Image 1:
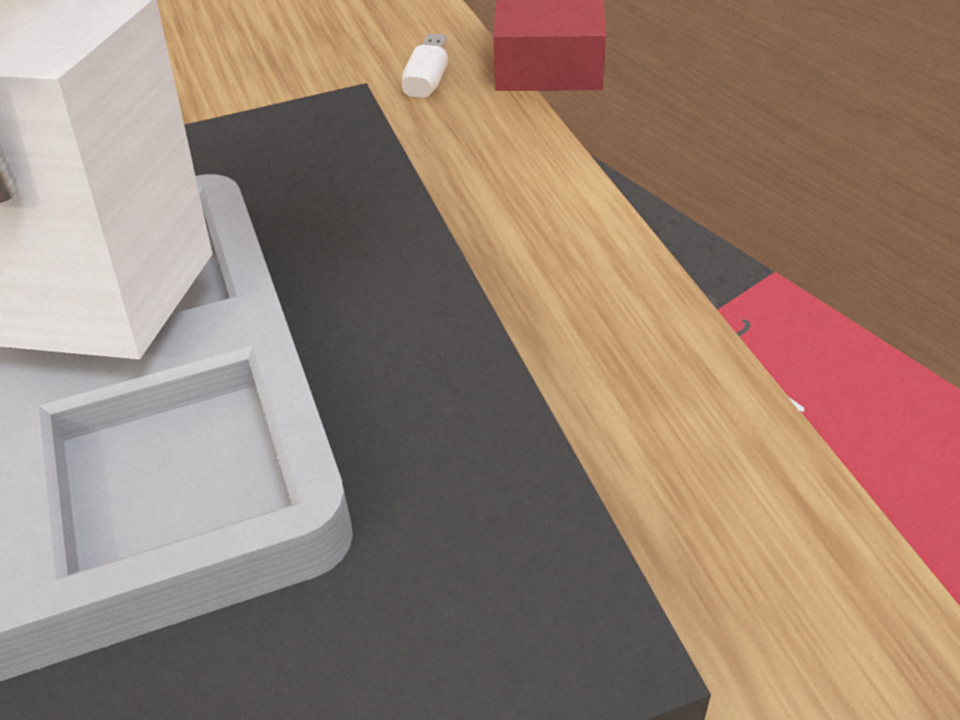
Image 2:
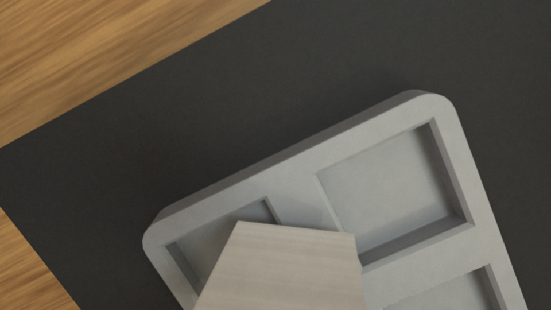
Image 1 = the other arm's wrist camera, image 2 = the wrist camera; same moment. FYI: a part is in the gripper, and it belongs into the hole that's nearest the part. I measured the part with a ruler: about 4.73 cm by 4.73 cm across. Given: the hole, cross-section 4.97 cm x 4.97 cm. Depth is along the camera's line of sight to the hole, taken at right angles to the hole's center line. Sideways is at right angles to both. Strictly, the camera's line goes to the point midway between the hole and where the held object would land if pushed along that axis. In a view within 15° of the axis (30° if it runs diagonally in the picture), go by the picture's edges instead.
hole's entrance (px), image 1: [125, 262]
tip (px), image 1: [93, 296]
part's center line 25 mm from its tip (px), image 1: [68, 213]
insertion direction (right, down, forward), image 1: [0.04, 0.69, 0.72]
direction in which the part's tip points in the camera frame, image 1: [0.03, 0.78, 0.62]
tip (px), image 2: [290, 276]
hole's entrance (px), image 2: [240, 270]
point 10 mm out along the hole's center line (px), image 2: [238, 284]
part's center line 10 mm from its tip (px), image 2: [288, 291]
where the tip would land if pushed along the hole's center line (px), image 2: [290, 266]
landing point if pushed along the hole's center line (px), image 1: [102, 316]
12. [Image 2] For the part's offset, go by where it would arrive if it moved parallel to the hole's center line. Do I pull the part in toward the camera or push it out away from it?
Push it out away from the camera, 2.5 mm.
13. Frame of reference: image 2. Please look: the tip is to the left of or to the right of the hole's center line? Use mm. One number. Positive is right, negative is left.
22.2
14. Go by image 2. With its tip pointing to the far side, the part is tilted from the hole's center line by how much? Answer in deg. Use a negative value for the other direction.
0
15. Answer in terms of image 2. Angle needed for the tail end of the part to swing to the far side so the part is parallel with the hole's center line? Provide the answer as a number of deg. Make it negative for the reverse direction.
0
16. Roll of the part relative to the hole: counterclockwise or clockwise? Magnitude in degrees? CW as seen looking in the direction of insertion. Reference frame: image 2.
30° clockwise
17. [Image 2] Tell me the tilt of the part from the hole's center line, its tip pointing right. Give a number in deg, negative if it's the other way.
8
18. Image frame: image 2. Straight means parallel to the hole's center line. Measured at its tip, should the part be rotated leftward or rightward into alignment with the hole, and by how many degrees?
Leftward, 8°
